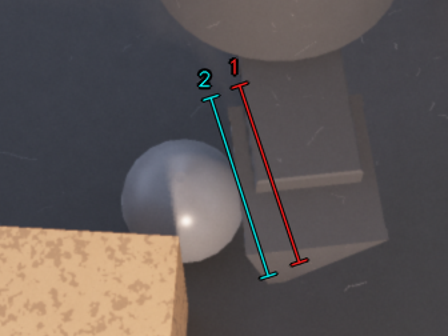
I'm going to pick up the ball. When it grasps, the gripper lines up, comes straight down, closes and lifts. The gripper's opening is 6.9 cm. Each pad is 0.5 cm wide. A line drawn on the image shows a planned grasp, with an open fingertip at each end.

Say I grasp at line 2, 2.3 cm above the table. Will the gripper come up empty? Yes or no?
Yes
